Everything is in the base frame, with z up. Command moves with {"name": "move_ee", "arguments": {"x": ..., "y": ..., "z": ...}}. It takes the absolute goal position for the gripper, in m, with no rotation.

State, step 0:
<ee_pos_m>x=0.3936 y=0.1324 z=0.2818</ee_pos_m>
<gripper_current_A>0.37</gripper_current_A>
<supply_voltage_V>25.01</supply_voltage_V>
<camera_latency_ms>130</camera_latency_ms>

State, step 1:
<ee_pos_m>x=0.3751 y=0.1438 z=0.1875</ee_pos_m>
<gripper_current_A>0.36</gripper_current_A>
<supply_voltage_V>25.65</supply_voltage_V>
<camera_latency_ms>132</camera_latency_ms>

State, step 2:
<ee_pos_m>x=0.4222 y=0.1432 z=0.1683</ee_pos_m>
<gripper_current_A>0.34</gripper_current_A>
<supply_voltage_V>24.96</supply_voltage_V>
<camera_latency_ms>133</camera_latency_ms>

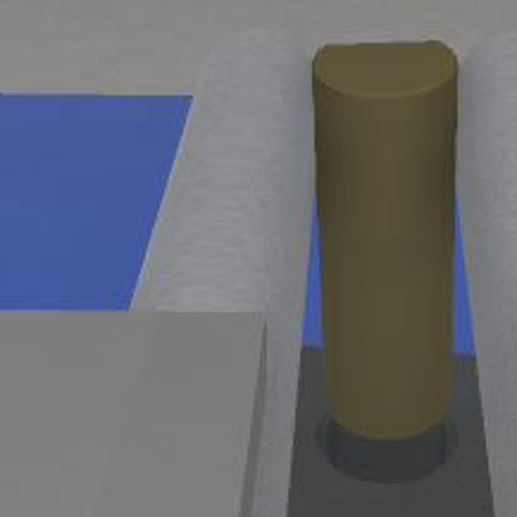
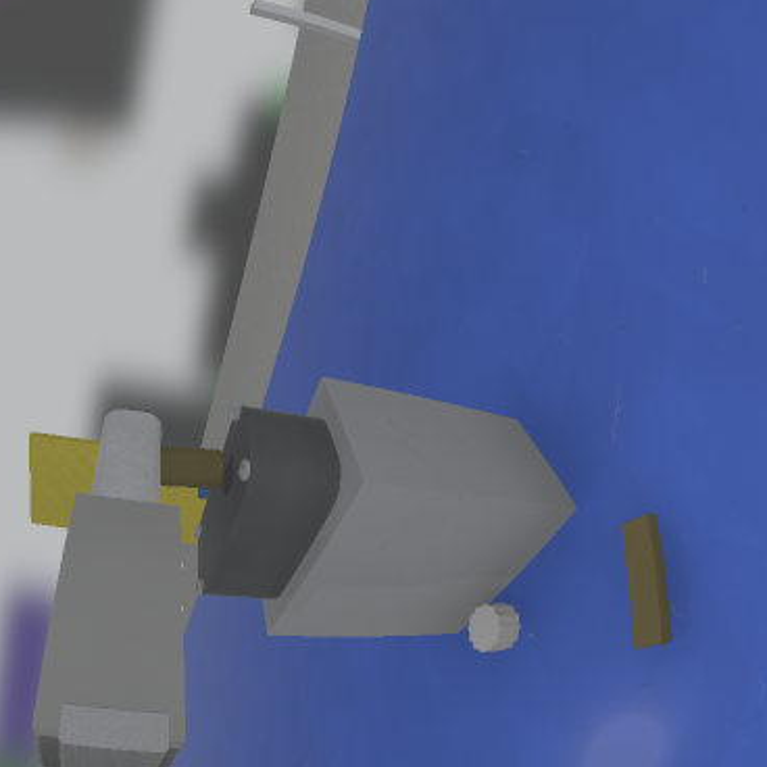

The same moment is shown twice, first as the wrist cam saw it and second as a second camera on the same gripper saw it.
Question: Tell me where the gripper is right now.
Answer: x=0.4222 y=0.1432 z=0.1683
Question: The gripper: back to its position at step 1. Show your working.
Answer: Now at x=0.4222 y=0.1432 z=0.1683
Move by x=-0.0471 y=0.0006 z=0.0192
x: 0.4222 - 0.0471 = 0.3751
y: 0.1432 + 0.0006 = 0.1438
z: 0.1683 + 0.0192 = 0.1875
Answer: {"name": "move_ee", "arguments": {"x": 0.3751, "y": 0.1438, "z": 0.1875}}
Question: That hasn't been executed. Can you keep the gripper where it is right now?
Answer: {"name": "move_ee", "arguments": {"x": 0.4222, "y": 0.1432, "z": 0.1683}}
